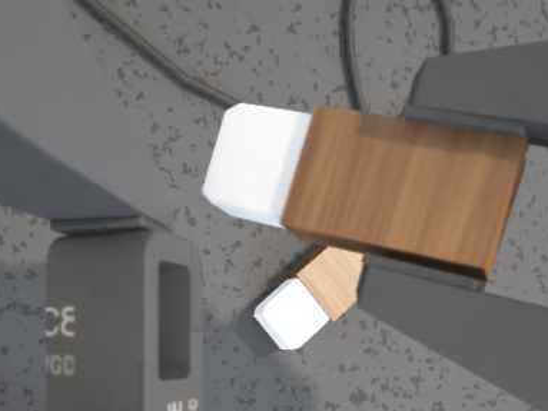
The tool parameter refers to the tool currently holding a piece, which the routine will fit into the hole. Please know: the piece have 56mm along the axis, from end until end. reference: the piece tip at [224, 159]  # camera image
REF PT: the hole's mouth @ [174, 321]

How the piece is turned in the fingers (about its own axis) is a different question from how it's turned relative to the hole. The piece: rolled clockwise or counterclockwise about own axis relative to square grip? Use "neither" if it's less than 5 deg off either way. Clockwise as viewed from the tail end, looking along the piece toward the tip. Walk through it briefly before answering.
Across its tip, its midline runs from [212, 199] to [236, 118]
Square in the fingers, that would run from [214, 201] to [233, 116]
So it's rolled about 9° clockwise
=> clockwise
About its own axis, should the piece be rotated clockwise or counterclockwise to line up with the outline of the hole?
counterclockwise
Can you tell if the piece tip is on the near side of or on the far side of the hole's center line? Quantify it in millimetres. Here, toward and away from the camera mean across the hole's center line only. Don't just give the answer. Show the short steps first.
Tip at [224, 159], hole at [174, 321]
Gap along the axis ≈ 3.2 mm
Pushed straight in, it lands at [209, 161]
Its miss has a component of 46.4 px to the far side
Scale that way ≈ 2.07 px/mm
Offset = 46.4 / 2.07 = 22.4 mm
=> 22.4 mm to the far side
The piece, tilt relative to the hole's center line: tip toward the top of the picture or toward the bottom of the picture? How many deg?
16 deg up
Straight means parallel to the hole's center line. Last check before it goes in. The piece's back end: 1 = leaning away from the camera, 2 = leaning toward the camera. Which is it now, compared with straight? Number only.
2
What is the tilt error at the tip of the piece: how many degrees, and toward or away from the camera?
6° away from the camera
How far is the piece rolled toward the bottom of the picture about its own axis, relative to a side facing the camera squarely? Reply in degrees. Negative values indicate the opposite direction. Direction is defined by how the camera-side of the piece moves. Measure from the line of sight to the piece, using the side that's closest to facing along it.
-14
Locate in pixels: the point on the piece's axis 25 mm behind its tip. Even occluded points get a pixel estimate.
[336, 181]
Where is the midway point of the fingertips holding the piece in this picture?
[392, 192]
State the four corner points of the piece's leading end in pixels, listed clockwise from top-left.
[226, 108], [245, 127], [222, 206], [201, 193]
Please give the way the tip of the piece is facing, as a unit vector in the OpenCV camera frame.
[-0.87, -0.29, 0.41]
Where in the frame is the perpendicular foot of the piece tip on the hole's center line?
[190, 321]
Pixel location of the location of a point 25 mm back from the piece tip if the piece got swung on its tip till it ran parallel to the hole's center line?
[343, 145]
